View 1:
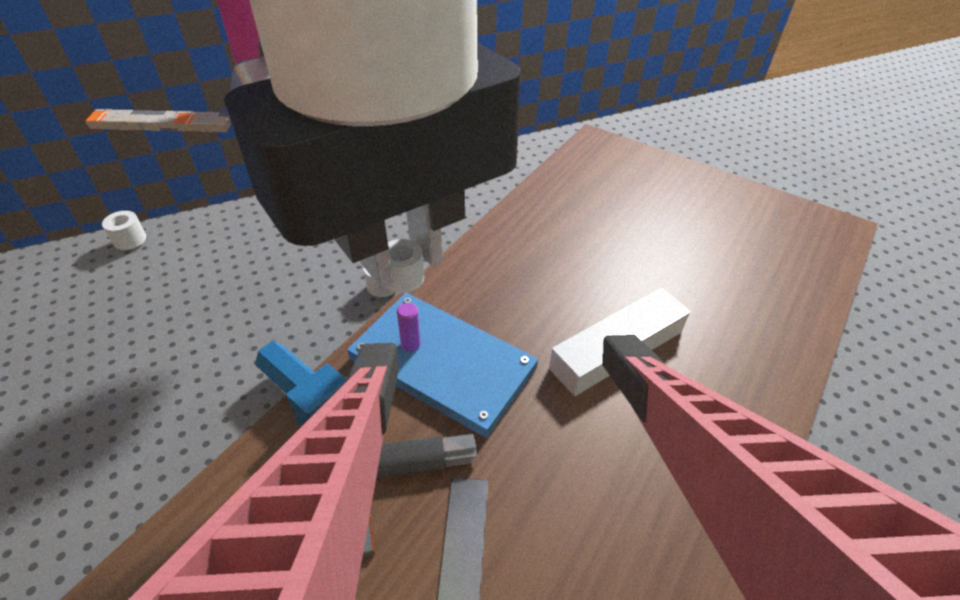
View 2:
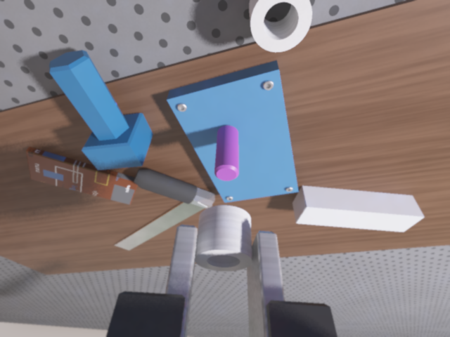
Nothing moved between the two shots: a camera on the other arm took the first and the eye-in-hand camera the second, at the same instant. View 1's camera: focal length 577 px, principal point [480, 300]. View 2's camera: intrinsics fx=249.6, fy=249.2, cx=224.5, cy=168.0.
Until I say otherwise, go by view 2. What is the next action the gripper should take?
It's lined up and straight, so push it straight on.
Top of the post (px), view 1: [407, 309]
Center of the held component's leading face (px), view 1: [403, 278]
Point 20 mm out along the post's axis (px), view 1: [404, 281]
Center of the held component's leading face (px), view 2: [224, 218]
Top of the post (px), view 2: [226, 174]
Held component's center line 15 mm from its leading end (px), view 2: [223, 256]
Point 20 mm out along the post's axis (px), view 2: [225, 213]
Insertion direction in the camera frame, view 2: [0.03, -0.75, 0.66]
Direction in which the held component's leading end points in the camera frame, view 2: [0.03, -0.76, 0.65]
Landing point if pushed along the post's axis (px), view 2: [226, 174]
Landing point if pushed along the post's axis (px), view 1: [407, 309]
